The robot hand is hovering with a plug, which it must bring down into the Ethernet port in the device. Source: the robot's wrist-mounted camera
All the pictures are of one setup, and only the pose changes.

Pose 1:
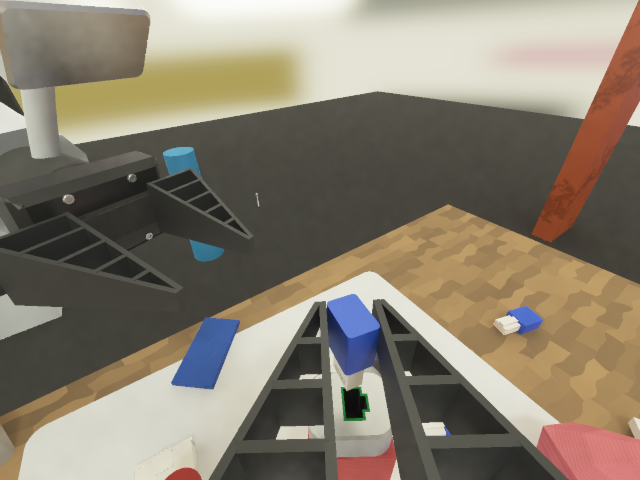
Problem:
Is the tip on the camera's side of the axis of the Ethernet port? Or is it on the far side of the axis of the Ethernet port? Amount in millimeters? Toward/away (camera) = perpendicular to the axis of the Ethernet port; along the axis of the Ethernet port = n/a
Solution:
Far side, 1 mm
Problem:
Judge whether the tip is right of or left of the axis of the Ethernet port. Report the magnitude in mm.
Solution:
Left, 3 mm
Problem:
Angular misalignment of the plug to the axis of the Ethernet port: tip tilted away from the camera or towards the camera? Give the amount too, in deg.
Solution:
Towards, 2.1°
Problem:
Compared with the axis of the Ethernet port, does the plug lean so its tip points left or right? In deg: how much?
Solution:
Left, 1.4°
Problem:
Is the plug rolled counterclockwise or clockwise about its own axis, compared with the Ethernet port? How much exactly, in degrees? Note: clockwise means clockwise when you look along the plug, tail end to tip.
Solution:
Counterclockwise, 22.1°
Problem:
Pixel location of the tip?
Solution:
(347, 374)
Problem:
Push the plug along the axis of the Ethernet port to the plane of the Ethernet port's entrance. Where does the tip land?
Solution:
(346, 400)

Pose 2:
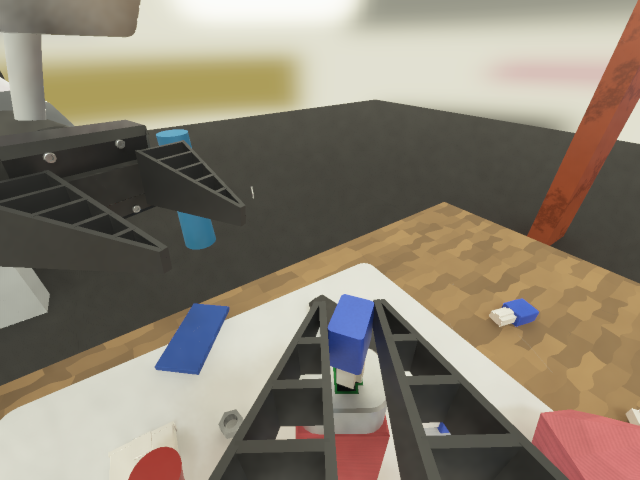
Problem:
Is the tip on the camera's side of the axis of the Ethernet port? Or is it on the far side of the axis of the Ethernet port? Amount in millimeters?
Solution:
0 mm
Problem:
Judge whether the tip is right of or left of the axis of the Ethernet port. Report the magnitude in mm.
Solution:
Right, 1 mm
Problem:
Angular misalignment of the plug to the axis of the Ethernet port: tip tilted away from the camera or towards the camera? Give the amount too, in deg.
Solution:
Away, 1.4°
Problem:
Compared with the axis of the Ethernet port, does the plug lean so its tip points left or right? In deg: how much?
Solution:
Right, 1.7°
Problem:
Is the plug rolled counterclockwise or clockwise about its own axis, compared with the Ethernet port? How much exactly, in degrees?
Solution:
Clockwise, 22.5°
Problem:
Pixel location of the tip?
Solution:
(348, 373)
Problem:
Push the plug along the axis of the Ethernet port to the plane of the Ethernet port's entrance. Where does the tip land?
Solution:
(348, 377)

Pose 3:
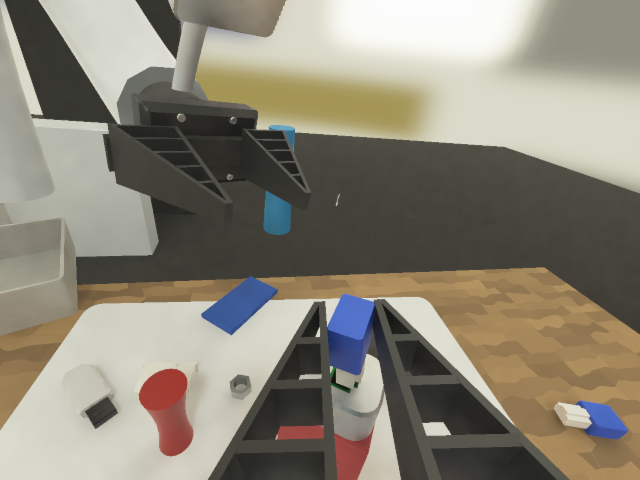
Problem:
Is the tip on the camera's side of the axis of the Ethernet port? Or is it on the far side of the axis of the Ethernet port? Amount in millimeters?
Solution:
0 mm
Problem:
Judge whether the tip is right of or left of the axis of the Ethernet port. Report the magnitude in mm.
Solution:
Right, 2 mm
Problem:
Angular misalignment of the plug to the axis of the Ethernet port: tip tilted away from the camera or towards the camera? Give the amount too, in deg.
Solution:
Away, 6.5°
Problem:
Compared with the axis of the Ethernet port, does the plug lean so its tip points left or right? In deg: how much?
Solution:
Right, 6.9°
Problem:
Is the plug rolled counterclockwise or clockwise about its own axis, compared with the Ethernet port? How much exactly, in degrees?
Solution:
Clockwise, 1.1°
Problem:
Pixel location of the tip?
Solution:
(348, 373)
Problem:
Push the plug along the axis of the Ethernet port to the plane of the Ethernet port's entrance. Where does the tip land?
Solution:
(348, 375)

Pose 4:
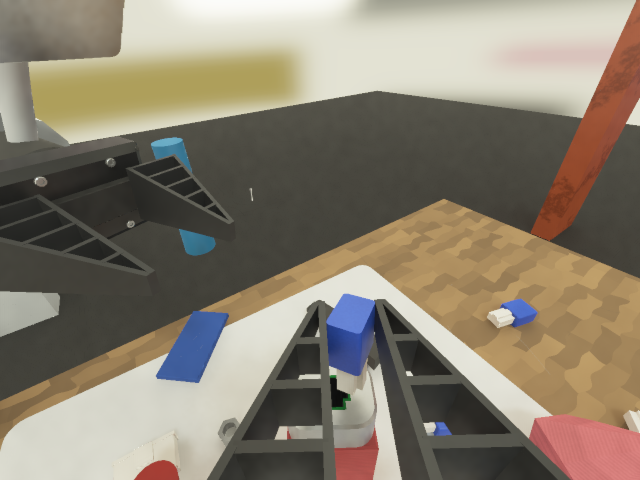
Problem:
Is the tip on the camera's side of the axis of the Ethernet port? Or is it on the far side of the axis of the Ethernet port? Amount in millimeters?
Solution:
Camera's side, 1 mm
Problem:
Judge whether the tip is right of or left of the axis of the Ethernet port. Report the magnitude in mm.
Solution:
Right, 7 mm
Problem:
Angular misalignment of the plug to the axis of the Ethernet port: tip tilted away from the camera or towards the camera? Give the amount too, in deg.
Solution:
Towards, 7.0°
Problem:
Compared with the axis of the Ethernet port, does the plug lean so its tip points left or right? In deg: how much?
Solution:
Right, 1.1°
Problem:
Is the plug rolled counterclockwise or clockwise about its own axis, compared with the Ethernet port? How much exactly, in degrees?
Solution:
Clockwise, 26.7°
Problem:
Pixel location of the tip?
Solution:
(350, 380)
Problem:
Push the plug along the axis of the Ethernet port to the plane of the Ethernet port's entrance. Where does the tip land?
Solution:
(349, 394)

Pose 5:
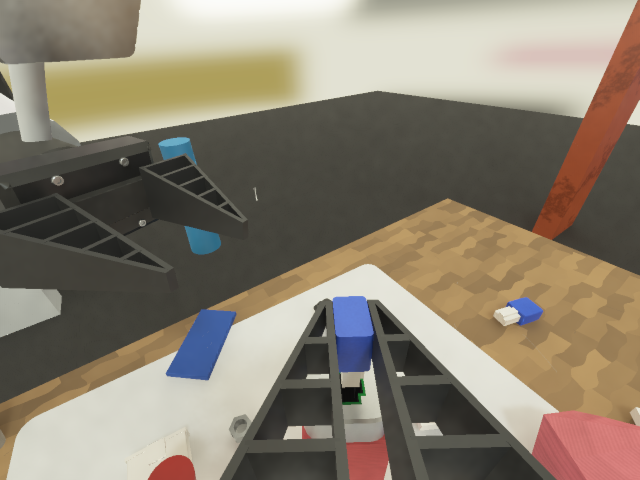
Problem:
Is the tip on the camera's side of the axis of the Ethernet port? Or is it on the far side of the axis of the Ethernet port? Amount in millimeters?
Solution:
0 mm
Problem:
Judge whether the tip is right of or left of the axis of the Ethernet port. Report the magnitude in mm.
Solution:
0 mm
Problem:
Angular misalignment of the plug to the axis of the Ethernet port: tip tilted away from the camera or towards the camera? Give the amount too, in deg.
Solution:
0.0°
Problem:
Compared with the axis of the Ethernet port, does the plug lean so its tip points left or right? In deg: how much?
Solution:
0.0°
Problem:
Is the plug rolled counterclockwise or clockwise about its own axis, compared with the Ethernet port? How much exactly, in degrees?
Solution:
0.0°
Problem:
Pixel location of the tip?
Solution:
(348, 373)
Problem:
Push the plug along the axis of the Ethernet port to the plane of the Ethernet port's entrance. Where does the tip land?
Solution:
(348, 387)

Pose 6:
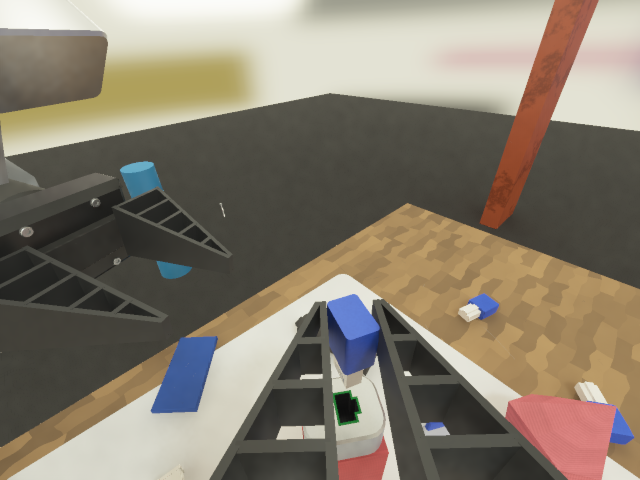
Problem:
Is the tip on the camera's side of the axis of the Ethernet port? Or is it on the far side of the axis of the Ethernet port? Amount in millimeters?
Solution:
0 mm
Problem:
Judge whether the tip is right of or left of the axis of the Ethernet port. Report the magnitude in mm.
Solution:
0 mm
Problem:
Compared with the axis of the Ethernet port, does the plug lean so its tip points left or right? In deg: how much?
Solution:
Left, 1.2°
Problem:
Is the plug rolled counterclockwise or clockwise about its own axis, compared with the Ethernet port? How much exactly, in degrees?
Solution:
Counterclockwise, 12.2°
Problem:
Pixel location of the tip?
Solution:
(346, 372)
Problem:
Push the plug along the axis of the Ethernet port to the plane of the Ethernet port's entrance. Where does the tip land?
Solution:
(345, 407)

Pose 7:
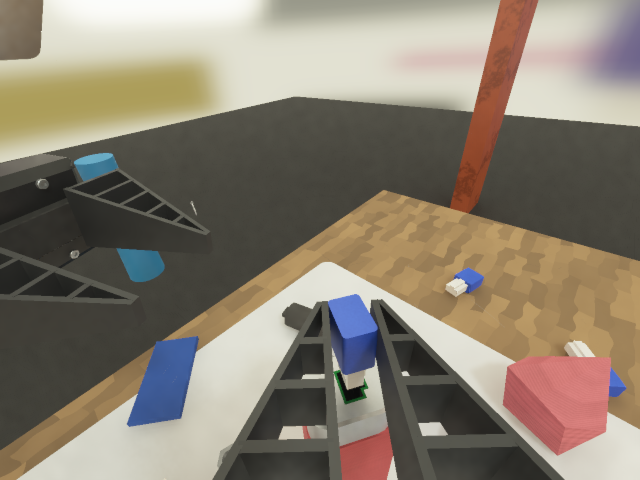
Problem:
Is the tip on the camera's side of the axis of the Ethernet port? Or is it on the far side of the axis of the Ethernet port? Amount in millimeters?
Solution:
0 mm
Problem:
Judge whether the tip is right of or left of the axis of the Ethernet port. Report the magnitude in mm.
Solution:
0 mm
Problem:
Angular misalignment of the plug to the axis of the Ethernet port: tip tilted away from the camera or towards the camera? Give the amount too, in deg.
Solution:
Towards, 0.5°
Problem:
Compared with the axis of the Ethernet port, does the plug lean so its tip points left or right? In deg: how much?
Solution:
Right, 0.5°
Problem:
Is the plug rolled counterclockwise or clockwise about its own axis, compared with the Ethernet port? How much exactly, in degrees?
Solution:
0.0°
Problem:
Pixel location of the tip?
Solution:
(349, 373)
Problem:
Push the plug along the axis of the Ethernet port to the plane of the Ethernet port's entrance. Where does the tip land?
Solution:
(349, 383)

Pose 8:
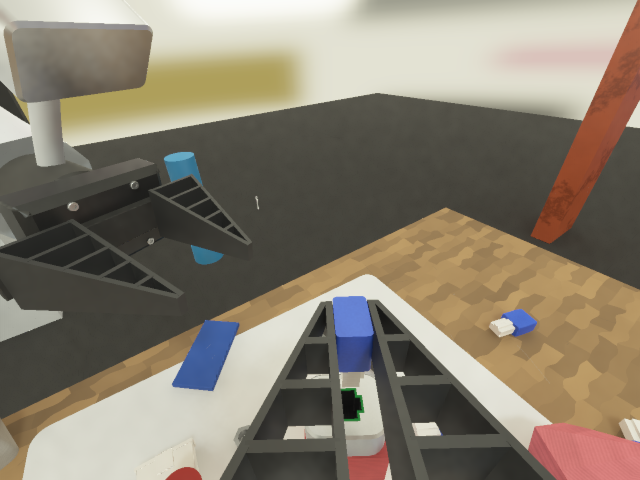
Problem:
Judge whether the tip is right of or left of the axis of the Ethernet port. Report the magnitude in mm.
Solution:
0 mm
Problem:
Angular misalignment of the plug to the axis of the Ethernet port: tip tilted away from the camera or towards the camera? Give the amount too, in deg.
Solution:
Away, 0.2°
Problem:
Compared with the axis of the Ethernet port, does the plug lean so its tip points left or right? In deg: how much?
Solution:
Left, 0.1°
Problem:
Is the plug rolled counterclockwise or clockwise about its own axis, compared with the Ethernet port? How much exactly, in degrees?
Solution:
0.0°
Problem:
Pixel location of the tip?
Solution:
(348, 373)
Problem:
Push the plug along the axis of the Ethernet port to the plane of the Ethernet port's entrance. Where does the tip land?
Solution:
(347, 404)
